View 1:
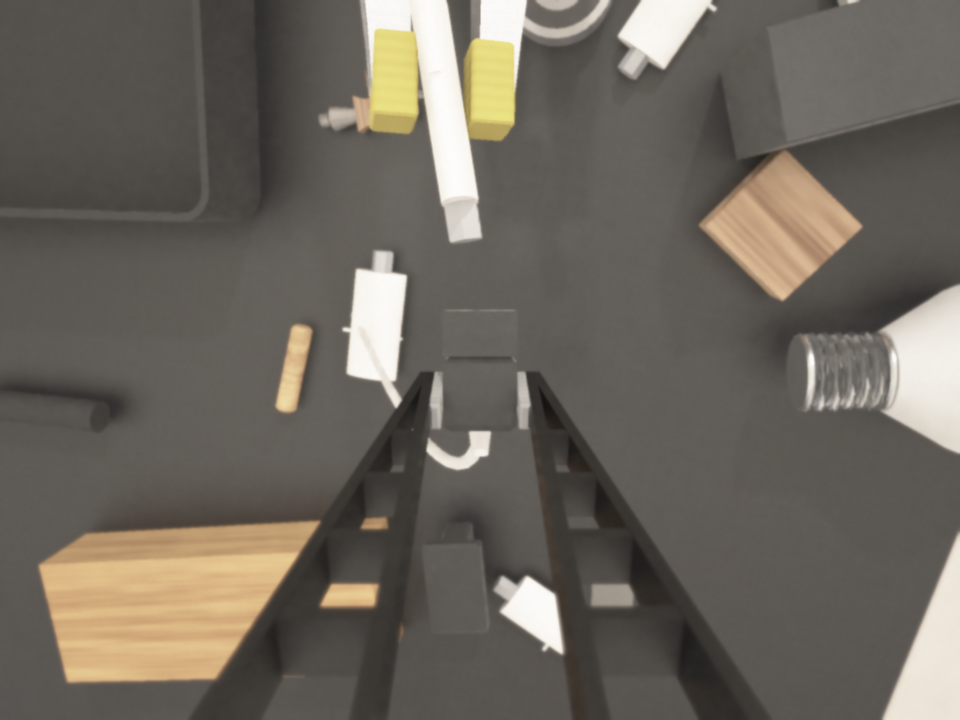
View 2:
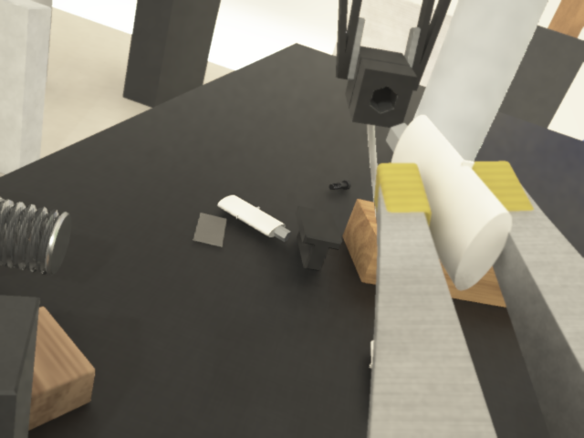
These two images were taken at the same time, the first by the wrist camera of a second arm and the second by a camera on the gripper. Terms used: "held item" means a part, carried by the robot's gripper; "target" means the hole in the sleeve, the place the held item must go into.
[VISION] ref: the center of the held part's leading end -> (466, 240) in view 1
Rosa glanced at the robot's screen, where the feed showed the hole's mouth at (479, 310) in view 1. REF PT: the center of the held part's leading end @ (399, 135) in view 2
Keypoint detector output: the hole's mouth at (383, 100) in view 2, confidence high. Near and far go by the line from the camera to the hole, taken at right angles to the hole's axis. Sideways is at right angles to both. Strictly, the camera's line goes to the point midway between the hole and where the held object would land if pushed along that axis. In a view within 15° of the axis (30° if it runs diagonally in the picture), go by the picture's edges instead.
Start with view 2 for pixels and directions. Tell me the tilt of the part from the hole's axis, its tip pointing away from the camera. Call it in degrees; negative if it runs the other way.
-6.0
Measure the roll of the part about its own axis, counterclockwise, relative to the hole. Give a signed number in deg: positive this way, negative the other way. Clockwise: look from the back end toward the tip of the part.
-4.5
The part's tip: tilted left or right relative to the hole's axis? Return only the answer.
Left
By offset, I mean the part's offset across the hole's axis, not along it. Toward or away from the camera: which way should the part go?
Toward the camera
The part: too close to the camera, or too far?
Too far
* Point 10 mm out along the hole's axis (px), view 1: (479, 261)
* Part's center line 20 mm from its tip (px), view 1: (450, 144)
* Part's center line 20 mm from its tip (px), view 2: (427, 175)
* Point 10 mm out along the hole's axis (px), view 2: (389, 114)
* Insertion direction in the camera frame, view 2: [0.00, -0.56, 0.83]
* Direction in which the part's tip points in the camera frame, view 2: [-0.16, -0.59, 0.79]
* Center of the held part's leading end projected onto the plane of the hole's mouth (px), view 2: (390, 113)
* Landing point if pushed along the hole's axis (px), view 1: (466, 310)
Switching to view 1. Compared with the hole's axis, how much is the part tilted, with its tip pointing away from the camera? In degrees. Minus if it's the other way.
-0.9
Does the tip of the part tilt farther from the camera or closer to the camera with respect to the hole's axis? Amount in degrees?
0.9° closer
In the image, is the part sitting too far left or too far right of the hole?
Left
